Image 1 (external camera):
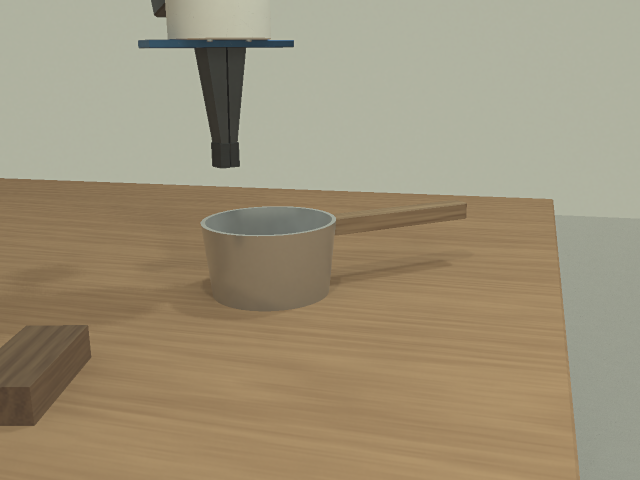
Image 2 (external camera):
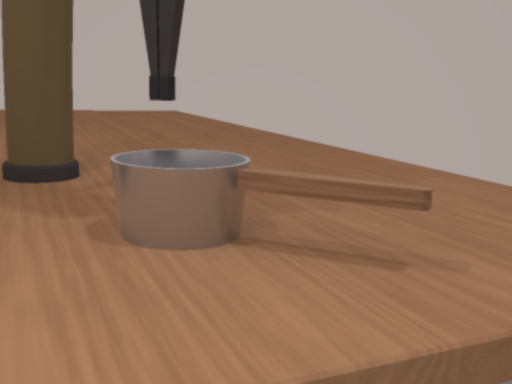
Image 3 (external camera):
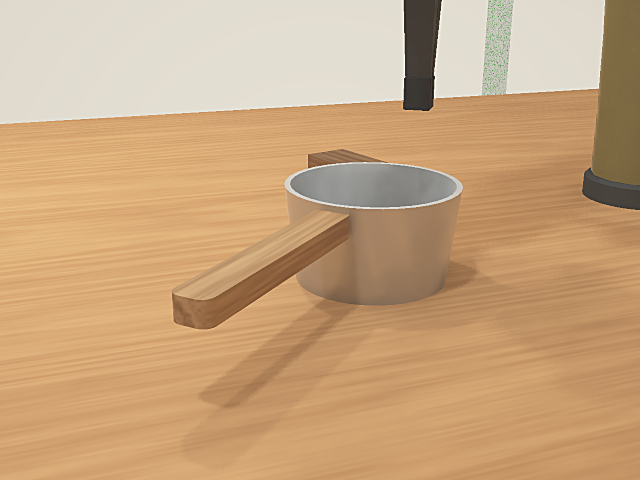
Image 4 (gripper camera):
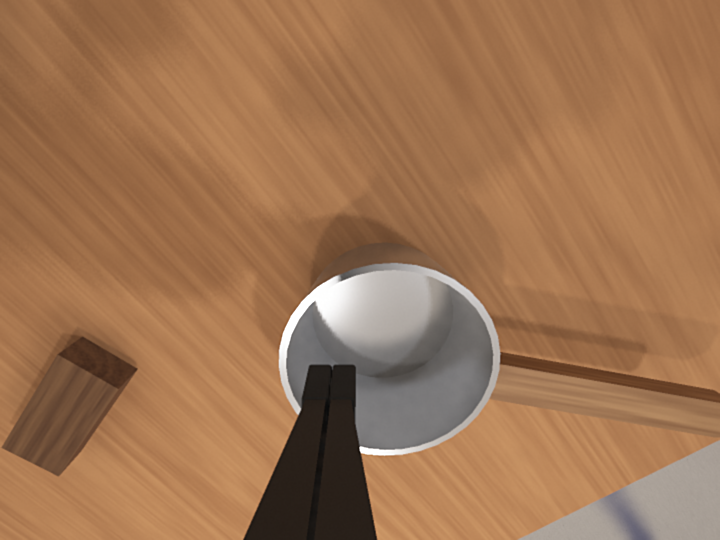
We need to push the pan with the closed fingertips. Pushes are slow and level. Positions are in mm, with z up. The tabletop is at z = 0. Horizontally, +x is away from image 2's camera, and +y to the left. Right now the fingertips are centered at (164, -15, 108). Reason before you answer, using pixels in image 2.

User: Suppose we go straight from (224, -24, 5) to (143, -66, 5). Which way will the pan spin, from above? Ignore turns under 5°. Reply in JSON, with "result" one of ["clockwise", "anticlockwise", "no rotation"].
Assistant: Center of mass: (193, 203)
Path: (181, 203) to (218, 225)
Looking along the push, its line passes 23 mm left of the center of mass.
Pushing on the left turns it clockwise.
Answer: {"result": "clockwise"}
